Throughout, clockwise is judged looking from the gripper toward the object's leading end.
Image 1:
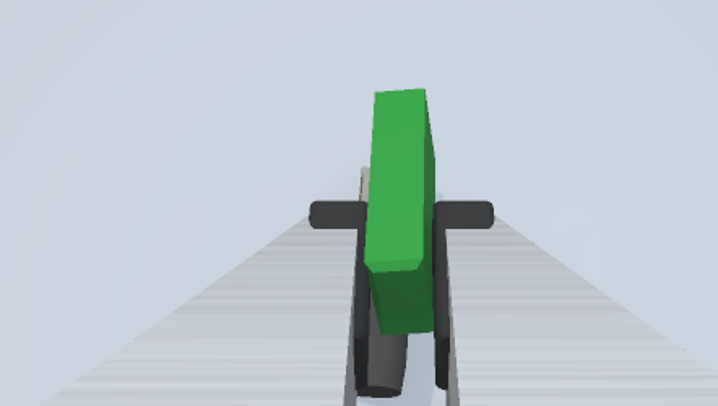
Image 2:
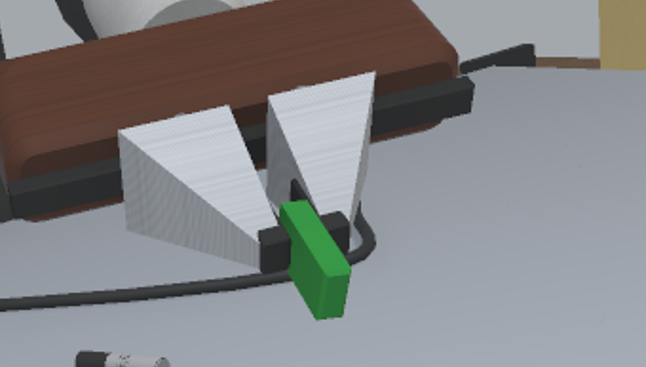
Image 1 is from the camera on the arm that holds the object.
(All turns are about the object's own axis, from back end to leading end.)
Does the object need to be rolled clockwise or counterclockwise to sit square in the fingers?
clockwise
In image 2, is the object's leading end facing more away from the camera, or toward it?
toward
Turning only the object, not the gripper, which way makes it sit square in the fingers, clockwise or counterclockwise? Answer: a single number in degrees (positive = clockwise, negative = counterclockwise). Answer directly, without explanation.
7.2
